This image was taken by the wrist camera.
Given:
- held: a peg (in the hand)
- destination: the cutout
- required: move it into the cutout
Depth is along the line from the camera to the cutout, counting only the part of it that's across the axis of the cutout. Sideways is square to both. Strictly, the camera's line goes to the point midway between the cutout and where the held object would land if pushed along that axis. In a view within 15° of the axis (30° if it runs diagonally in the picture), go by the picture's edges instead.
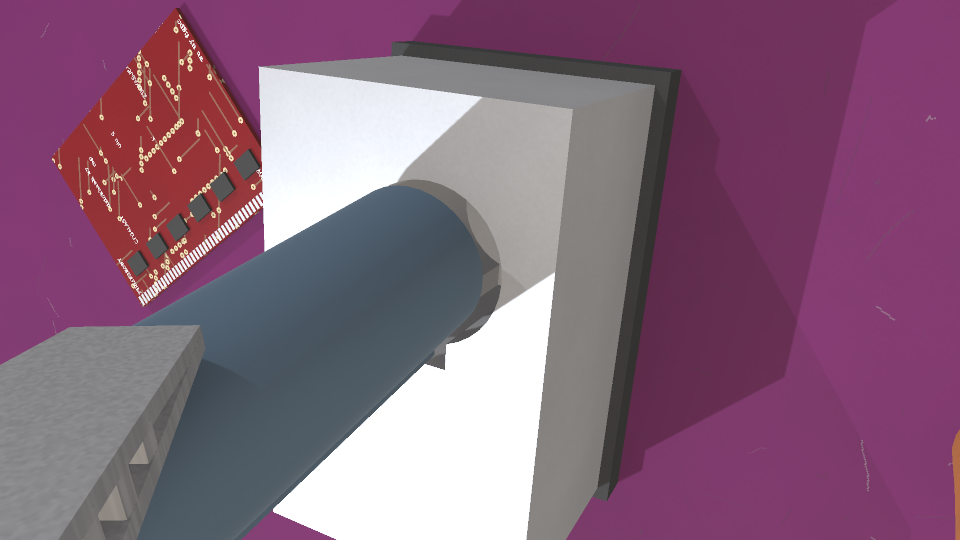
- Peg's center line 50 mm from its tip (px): (209, 410)
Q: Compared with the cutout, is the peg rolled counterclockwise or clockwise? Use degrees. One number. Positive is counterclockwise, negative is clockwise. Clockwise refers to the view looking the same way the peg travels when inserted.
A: 1
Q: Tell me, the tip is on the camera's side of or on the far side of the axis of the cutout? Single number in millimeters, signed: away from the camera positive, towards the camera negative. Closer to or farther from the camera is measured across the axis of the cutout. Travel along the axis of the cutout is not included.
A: -3.1
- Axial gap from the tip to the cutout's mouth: 6.5 mm
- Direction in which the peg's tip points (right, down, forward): [0.47, -0.40, 0.79]
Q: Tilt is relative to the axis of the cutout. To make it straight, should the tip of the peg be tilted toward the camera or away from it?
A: The tip should be tilted 5° away from the camera.
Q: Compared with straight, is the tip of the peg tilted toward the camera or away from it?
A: The tip is tilted 5° toward the camera.
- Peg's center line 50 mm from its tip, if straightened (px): (207, 366)
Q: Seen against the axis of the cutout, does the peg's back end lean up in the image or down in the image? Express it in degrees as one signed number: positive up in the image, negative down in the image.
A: -6
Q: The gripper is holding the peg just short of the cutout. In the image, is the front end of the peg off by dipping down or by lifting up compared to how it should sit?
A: up
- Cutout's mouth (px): (424, 264)
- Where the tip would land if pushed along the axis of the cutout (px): (432, 250)
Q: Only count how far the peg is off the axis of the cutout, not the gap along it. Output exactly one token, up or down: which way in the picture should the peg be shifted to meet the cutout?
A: down
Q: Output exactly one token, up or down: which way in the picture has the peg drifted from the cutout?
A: up
